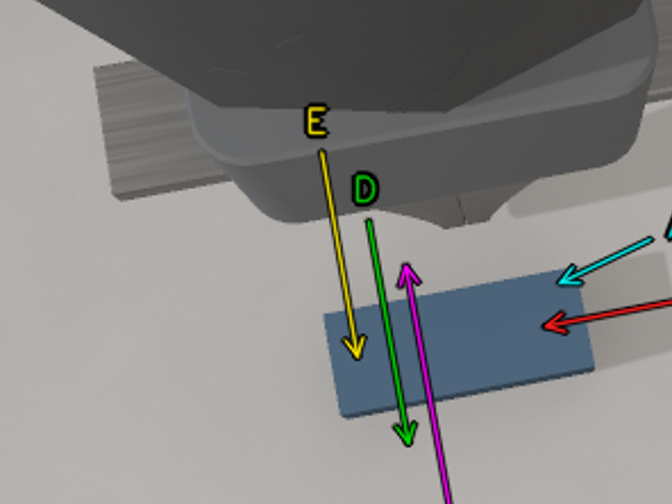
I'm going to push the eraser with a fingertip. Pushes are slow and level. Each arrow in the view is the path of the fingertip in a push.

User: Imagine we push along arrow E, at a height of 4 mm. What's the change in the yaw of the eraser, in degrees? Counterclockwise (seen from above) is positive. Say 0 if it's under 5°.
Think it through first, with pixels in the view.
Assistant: The push goes from (321, 151) to (357, 356).
In the view, it goes mostly down.
The center of mass is at (460, 343).
The push's line passes left of the center of mass.
Pushing down, left of the center of mass, turns it counterclockwise.
Answer: 24
